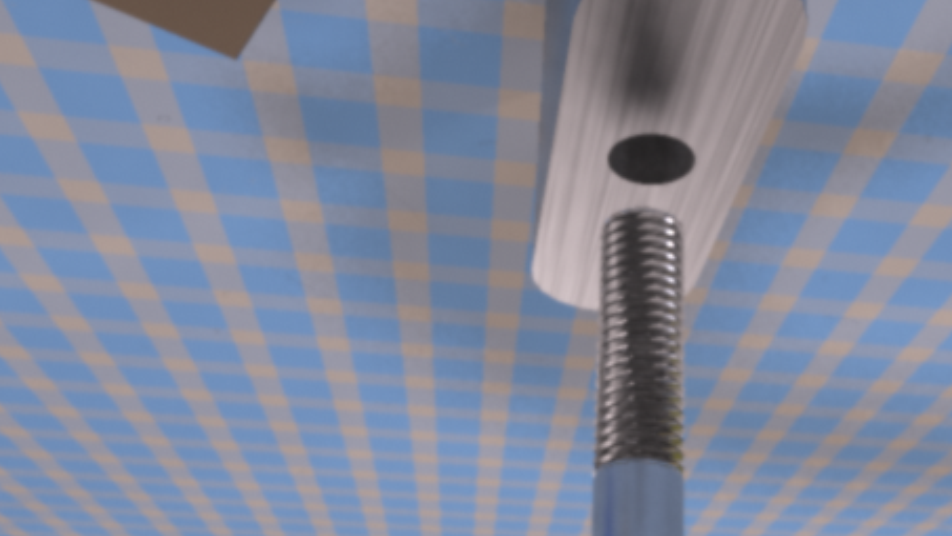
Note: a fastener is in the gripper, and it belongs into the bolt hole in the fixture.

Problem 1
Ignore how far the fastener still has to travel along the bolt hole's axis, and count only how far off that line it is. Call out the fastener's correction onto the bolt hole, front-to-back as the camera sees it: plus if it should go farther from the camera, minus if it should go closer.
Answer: -1.1 mm
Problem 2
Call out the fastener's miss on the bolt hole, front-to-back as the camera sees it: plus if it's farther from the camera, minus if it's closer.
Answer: +1.1 mm
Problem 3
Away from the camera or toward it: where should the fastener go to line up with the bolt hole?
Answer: Toward it
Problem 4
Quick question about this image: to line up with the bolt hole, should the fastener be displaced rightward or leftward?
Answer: It should be displaced rightward.
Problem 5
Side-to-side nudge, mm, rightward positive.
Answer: 0.9 mm
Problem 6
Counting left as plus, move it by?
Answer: -0.9 mm
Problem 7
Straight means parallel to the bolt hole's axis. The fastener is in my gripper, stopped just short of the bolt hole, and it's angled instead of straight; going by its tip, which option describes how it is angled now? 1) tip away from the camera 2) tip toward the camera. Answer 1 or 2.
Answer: 1
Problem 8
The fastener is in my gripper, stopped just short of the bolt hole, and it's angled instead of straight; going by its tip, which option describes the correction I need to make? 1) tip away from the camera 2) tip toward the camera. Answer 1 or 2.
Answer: 2
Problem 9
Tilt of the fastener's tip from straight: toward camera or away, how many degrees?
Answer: Away, 4°
